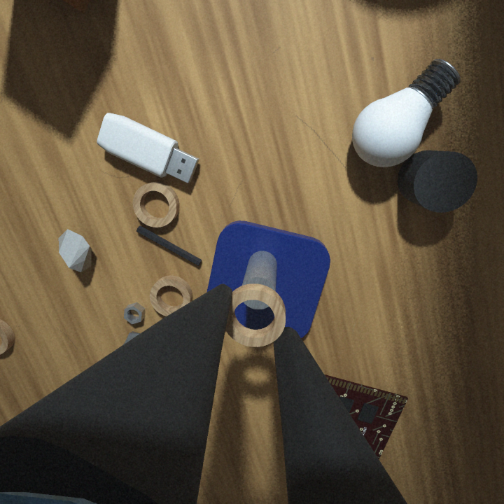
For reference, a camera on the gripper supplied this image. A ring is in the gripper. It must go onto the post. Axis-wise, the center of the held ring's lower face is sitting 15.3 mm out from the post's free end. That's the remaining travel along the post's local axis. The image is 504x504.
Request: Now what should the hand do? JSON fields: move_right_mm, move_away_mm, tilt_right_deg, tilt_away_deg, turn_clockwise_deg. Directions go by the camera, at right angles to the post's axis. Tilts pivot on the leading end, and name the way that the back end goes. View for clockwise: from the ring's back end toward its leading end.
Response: {"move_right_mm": 0.0, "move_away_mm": 0.1, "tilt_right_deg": 0, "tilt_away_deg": 0, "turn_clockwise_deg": 0}
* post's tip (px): (257, 293)
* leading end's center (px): (254, 311)
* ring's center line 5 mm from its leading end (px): (253, 318)
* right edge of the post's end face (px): (275, 296)
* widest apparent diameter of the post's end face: 35 px
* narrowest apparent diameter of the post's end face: 32 px
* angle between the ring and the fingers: 8.3°
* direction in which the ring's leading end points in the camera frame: [0.08, -0.28, 0.96]
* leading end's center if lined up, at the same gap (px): (254, 311)
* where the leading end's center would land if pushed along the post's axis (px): (257, 293)
